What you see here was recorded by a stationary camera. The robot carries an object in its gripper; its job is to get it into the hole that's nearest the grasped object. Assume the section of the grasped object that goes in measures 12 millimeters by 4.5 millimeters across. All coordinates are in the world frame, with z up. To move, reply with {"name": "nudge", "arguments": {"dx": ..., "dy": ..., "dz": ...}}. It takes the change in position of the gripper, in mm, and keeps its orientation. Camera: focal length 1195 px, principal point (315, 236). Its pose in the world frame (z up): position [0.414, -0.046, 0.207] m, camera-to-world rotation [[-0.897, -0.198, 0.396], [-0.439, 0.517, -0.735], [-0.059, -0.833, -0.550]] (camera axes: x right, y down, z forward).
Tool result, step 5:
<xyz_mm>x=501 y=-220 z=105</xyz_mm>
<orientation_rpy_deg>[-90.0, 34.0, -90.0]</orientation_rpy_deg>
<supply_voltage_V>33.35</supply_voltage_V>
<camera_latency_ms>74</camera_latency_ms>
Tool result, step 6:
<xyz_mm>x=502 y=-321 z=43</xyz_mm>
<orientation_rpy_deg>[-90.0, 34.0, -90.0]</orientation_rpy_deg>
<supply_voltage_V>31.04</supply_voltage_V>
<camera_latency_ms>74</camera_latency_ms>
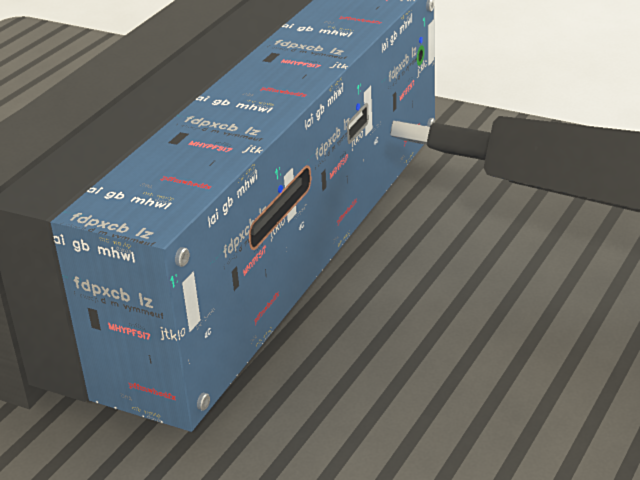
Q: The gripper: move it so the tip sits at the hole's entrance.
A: {"name": "nudge", "arguments": {"dx": 13, "dy": 0, "dz": 0}}

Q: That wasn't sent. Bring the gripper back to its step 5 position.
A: {"name": "nudge", "arguments": {"dx": -1, "dy": 101, "dz": 62}}

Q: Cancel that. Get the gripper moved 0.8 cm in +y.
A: {"name": "nudge", "arguments": {"dx": 0, "dy": 8, "dz": 0}}

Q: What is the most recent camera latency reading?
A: 74 ms
